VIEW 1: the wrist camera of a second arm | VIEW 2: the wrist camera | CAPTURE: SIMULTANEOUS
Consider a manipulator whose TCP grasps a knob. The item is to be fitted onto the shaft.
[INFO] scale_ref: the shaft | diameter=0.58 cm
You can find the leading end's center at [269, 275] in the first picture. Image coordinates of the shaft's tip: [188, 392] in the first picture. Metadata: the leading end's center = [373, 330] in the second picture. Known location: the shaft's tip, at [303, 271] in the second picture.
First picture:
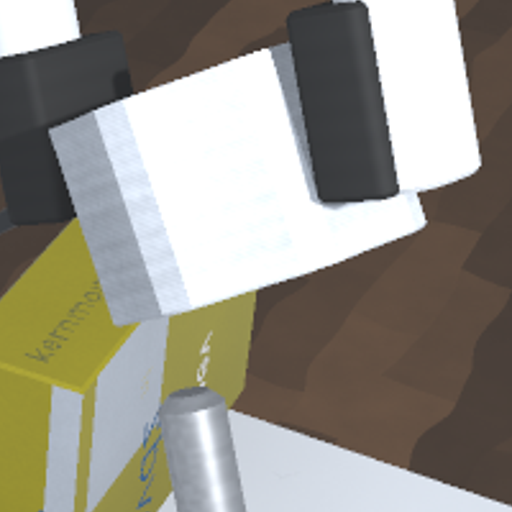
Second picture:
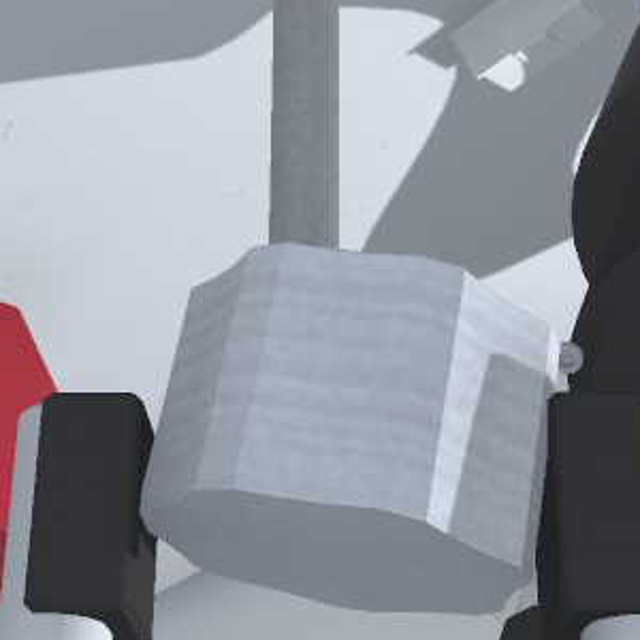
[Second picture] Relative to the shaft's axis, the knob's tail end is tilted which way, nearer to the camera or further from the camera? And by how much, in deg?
0°
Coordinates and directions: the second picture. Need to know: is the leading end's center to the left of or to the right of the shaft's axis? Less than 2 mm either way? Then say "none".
Right
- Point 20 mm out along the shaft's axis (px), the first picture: [143, 160]
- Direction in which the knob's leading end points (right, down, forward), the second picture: [0.18, -0.89, 0.41]
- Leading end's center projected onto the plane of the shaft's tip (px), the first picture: [287, 370]
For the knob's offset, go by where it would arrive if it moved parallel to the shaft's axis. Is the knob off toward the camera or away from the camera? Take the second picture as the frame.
toward the camera
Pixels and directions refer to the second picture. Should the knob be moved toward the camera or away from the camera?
away from the camera
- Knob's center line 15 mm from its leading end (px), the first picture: [212, 104]
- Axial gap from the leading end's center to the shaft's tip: 8.3 mm
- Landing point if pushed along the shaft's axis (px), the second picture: [372, 231]
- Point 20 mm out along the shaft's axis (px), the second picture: [301, 511]
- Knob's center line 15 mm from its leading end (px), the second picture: [337, 525]
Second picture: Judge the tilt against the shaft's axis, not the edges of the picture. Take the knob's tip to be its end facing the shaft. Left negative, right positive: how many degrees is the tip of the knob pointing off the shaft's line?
10°
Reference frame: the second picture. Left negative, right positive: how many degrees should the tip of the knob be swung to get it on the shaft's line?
-10°
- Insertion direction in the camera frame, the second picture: [0.01, -0.91, 0.42]
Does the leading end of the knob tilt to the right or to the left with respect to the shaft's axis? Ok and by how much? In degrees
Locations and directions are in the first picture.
Right, 8°
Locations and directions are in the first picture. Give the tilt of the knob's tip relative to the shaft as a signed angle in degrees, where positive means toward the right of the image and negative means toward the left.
+8°
